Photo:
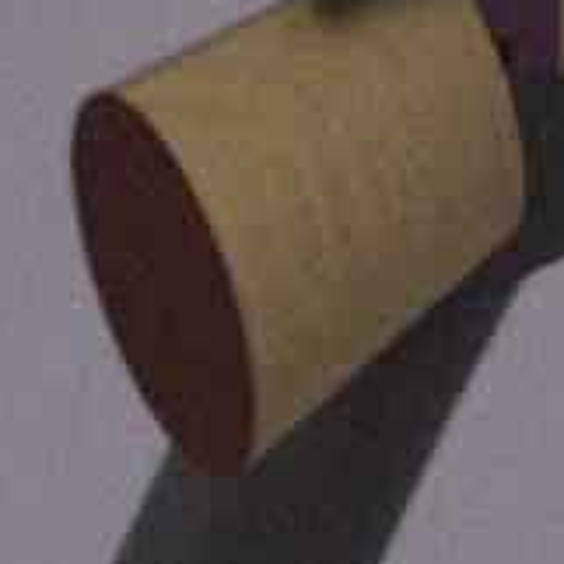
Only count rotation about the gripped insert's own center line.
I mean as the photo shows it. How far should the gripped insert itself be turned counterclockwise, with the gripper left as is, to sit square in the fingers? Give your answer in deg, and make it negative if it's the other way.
-19

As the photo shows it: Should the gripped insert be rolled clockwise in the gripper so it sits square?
Yes

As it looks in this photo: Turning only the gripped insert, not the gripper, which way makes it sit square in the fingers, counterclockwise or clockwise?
Clockwise
